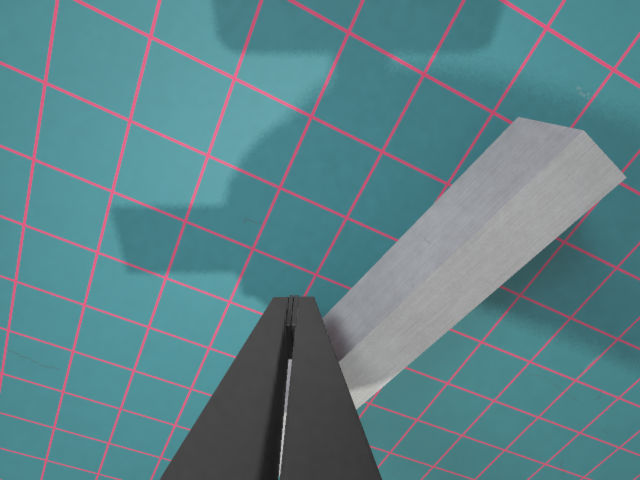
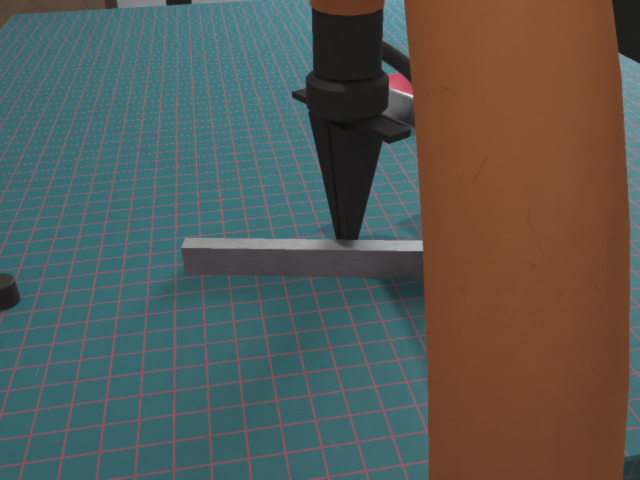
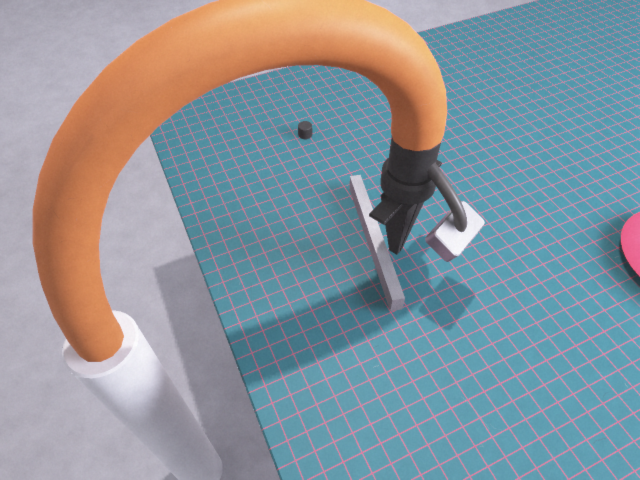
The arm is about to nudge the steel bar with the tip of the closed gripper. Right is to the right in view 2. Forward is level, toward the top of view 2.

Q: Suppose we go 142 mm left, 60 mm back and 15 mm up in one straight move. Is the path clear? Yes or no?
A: No
